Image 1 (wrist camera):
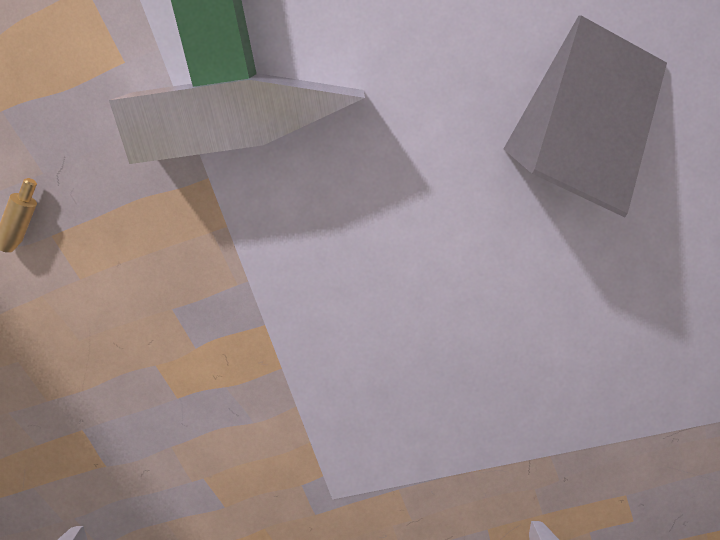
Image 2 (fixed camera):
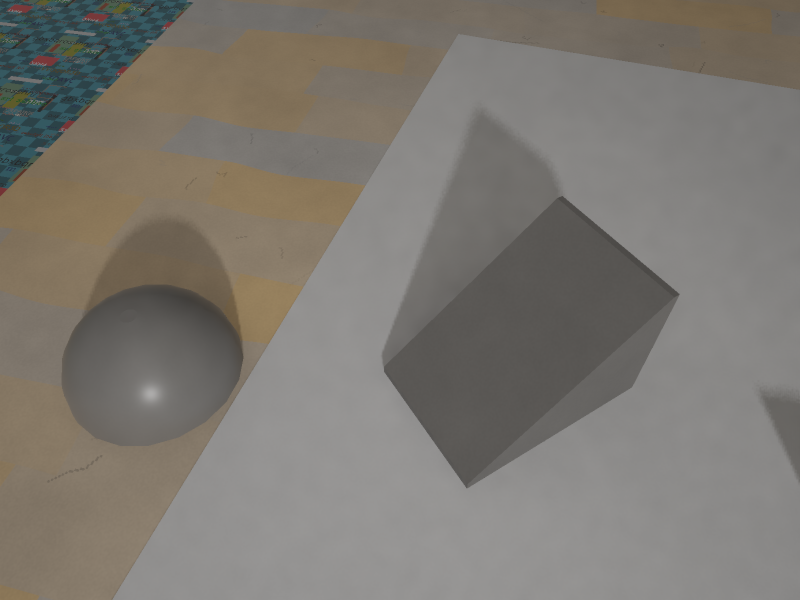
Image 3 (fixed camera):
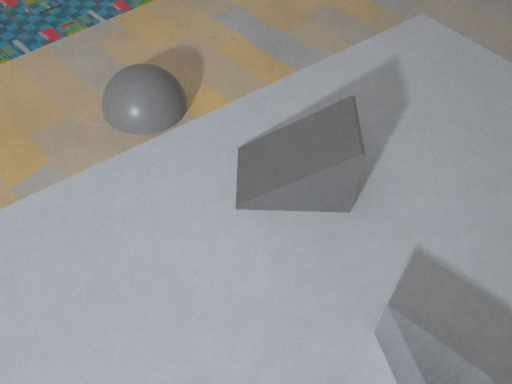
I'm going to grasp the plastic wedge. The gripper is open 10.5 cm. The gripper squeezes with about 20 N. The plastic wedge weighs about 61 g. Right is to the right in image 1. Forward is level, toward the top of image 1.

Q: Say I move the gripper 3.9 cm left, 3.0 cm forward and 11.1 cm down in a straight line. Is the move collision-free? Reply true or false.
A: true
